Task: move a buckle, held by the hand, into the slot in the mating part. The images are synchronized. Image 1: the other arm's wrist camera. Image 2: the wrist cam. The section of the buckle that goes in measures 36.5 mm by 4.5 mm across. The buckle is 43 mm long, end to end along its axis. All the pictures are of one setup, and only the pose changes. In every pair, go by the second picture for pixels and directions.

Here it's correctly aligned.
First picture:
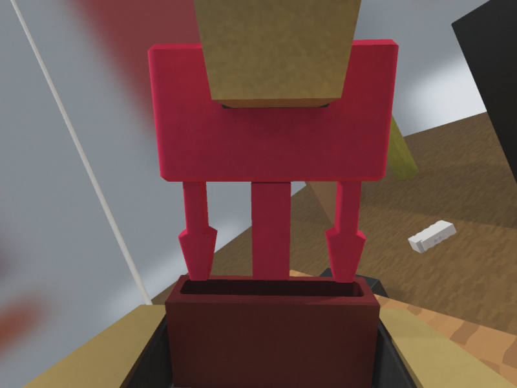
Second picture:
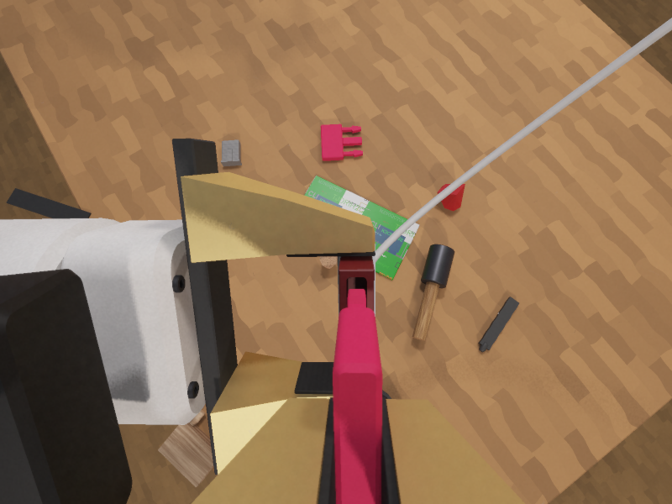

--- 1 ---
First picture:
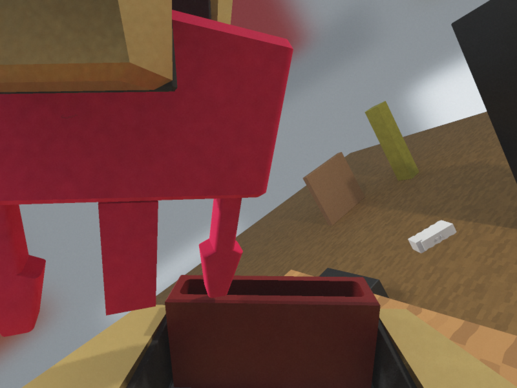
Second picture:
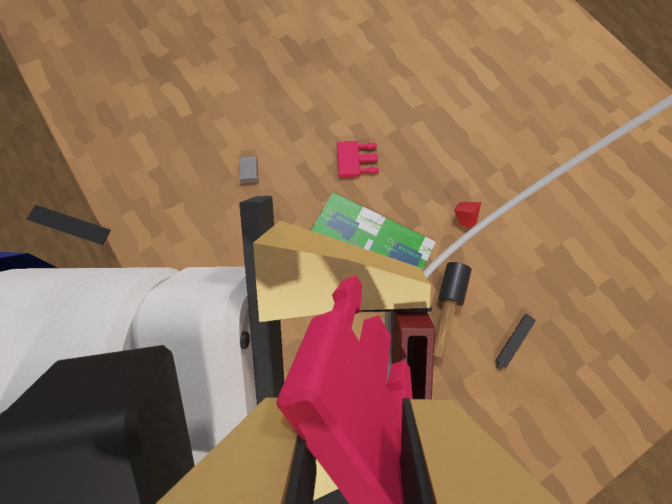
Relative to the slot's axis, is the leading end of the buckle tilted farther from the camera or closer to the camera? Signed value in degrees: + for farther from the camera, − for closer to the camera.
-9
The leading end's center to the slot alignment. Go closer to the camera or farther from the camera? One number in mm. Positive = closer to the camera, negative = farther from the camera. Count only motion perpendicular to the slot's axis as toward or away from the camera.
-25
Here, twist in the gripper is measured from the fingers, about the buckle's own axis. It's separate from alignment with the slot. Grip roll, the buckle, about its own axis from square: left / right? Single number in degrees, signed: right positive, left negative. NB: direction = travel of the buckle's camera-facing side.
-27
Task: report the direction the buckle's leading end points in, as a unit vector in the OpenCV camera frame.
[0.19, -0.41, 0.89]

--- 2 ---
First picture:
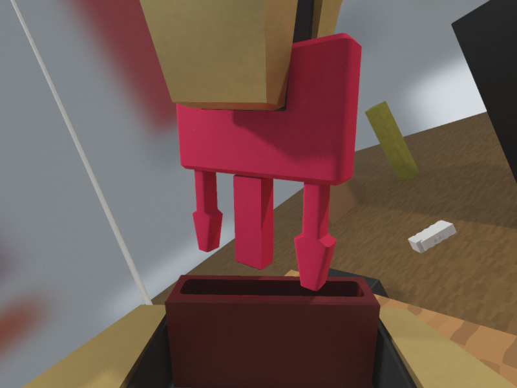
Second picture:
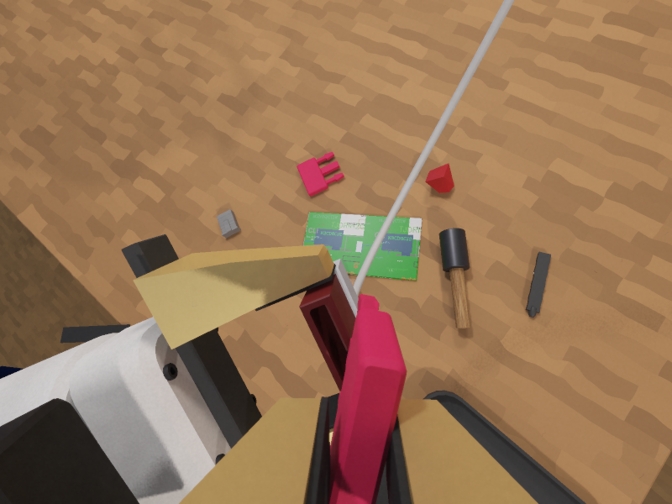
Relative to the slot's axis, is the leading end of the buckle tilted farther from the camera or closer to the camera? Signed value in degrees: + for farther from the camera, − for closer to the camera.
1
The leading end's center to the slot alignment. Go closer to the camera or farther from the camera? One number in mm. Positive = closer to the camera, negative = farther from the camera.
-6
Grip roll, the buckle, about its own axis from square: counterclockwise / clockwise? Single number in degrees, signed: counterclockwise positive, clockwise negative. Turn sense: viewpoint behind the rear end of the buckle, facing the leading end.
-11
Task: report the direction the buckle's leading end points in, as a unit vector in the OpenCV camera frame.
[0.04, -0.19, 0.98]

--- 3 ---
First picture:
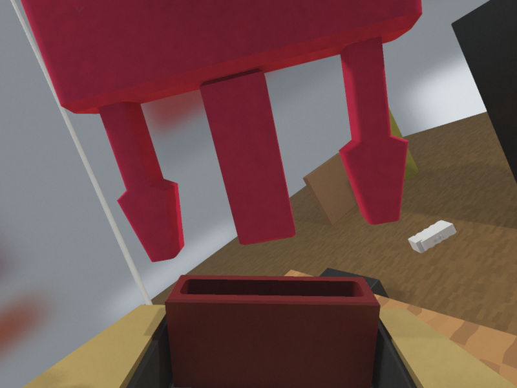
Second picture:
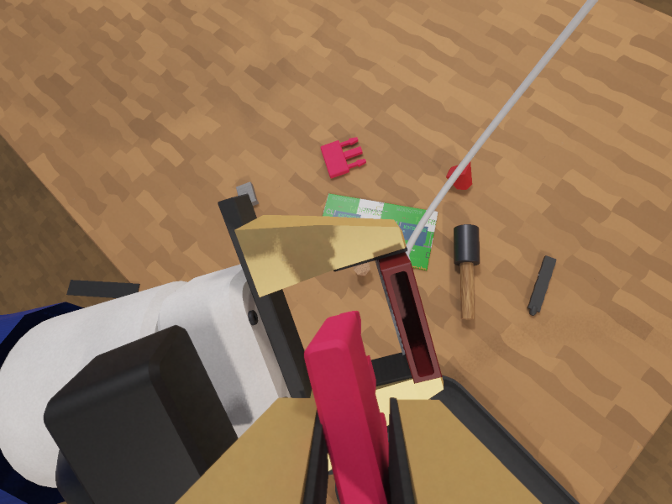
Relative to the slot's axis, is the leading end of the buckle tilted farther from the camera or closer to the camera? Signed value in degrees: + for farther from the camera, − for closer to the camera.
12
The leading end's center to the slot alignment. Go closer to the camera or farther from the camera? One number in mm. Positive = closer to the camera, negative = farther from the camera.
1
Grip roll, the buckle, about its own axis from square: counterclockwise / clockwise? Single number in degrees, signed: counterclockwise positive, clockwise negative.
13
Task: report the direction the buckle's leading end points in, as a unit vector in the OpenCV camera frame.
[0.12, -0.04, 0.99]

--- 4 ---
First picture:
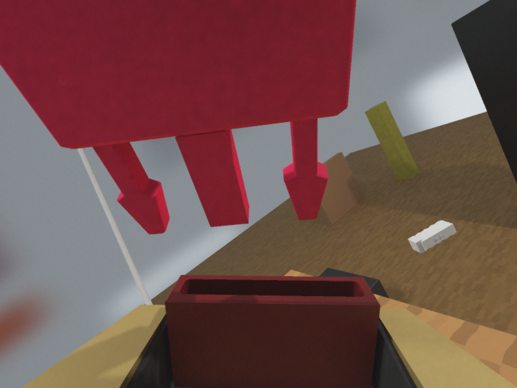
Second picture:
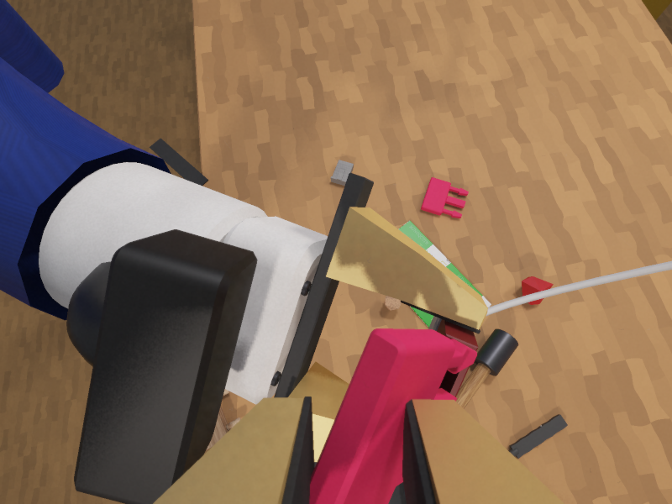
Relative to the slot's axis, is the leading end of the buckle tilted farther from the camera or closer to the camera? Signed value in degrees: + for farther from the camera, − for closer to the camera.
18
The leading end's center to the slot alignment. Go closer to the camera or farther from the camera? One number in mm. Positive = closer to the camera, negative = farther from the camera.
-7
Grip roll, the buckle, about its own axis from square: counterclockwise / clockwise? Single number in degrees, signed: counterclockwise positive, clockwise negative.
-28
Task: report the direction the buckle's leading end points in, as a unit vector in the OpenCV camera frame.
[0.62, 0.18, 0.77]

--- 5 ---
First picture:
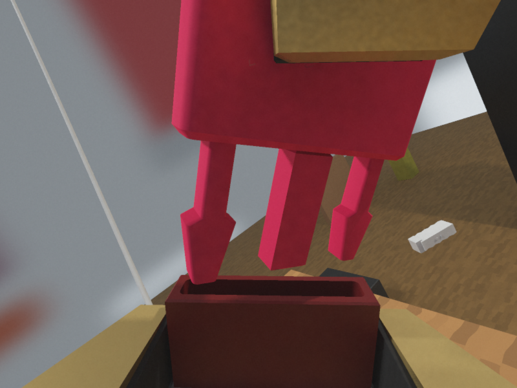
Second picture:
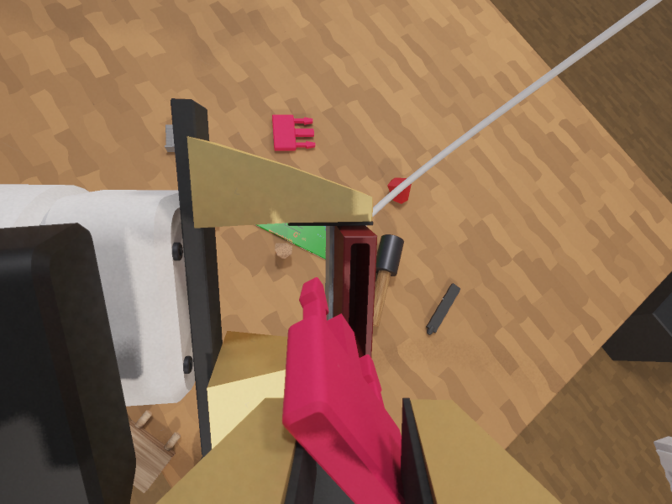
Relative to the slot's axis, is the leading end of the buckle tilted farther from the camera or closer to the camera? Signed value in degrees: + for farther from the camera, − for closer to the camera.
-9
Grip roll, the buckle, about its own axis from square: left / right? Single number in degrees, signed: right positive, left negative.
-27
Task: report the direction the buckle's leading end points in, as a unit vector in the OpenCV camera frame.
[-0.08, -0.42, 0.90]
